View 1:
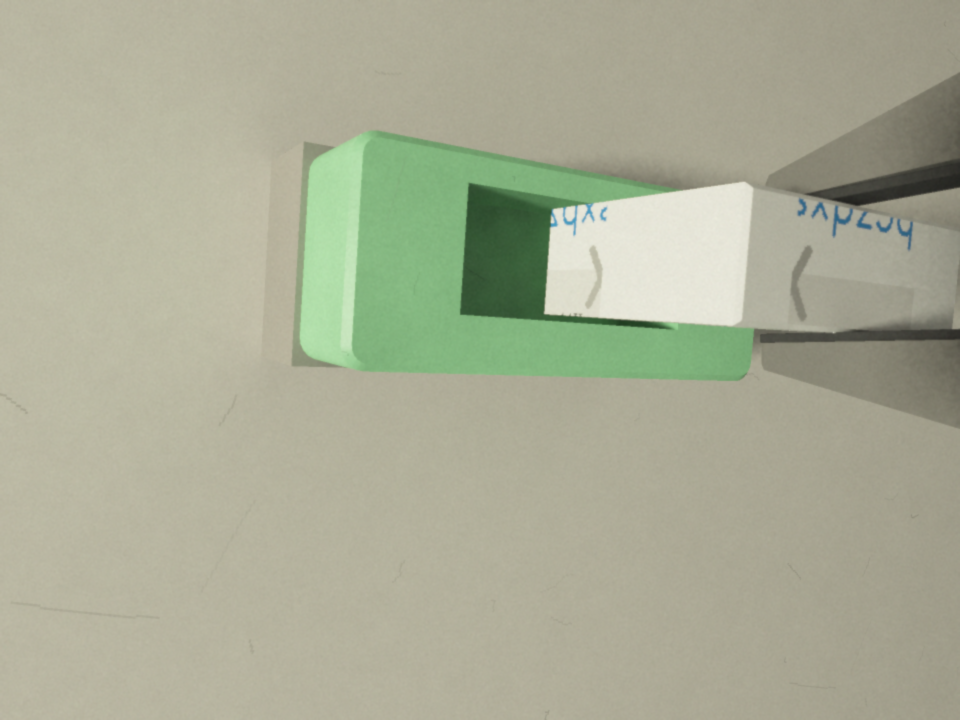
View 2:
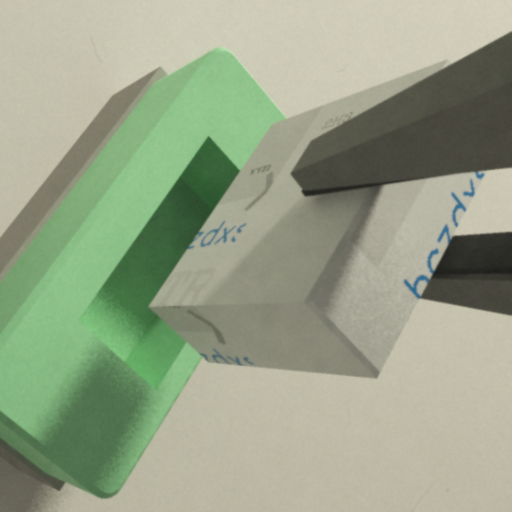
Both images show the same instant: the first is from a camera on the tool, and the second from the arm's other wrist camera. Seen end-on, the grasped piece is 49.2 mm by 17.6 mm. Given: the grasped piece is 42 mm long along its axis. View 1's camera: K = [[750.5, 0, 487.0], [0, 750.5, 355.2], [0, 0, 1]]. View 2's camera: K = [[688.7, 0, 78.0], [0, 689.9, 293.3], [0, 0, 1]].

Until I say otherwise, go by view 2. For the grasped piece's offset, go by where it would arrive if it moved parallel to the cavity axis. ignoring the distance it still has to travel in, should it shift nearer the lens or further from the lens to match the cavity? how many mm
further from the lens, 1.7 mm
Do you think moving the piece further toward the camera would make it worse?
Yes
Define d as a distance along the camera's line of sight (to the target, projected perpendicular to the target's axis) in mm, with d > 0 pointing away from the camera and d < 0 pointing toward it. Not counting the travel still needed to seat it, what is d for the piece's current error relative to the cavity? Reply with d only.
-1.7
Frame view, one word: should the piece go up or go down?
down
